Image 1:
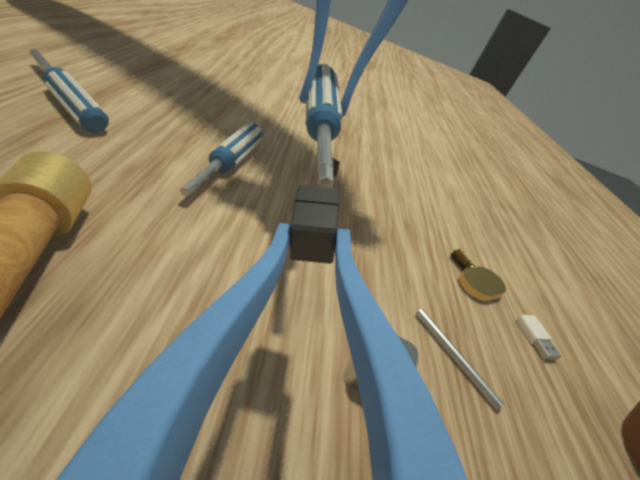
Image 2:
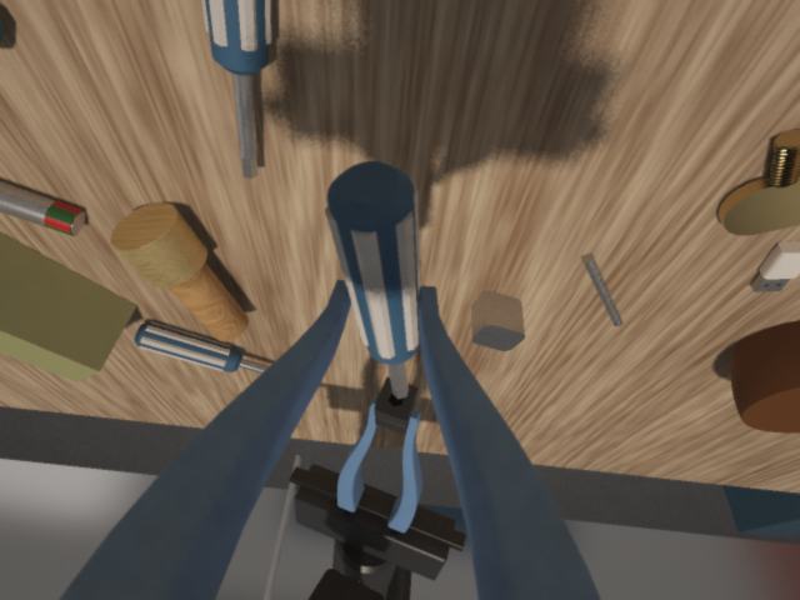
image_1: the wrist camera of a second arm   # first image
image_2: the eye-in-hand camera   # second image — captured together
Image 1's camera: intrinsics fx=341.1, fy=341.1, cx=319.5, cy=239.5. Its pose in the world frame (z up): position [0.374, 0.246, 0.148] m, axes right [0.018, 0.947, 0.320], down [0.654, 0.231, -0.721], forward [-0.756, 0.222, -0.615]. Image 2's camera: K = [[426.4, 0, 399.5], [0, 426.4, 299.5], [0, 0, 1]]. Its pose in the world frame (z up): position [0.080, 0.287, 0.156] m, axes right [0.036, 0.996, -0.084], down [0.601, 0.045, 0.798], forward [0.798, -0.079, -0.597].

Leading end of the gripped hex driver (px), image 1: (325, 183)
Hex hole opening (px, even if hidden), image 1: (317, 204)
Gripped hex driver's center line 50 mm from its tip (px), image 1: (323, 126)
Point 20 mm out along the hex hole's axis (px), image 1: (321, 176)
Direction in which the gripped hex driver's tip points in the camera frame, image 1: [0.01, 0.71, -0.70]
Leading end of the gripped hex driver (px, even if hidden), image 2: (400, 392)
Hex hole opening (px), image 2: (396, 398)
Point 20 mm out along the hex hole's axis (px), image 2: (397, 381)
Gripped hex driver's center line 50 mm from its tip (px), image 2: (392, 338)
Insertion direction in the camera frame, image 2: [-0.03, 0.54, 0.84]
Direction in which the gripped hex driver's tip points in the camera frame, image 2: [0.06, 0.54, 0.84]
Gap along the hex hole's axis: 13.3 mm
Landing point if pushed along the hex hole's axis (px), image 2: (399, 402)
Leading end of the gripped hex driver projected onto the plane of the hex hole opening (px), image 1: (323, 202)

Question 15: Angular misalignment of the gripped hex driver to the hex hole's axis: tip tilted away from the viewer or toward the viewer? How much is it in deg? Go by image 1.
Away, 2°

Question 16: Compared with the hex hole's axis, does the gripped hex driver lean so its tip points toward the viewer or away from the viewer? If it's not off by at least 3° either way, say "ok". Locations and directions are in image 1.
ok

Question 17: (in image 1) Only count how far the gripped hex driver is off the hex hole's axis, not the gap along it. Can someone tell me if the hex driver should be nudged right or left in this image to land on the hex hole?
It should be nudged left.

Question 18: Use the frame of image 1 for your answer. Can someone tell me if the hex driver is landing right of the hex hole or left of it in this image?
It's landing right of it.

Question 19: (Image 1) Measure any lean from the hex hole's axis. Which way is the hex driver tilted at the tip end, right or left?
Right

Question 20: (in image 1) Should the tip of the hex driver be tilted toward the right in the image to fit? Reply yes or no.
no

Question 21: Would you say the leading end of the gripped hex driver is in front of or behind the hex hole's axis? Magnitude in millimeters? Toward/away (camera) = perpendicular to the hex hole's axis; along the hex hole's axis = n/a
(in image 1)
In front, 1.4 mm

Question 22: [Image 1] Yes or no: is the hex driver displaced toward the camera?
Yes

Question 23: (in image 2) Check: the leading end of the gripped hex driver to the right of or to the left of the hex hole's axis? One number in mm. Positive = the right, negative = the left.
+1.7

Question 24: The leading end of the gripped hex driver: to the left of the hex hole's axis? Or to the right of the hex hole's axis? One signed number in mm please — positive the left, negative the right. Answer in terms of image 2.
-1.7
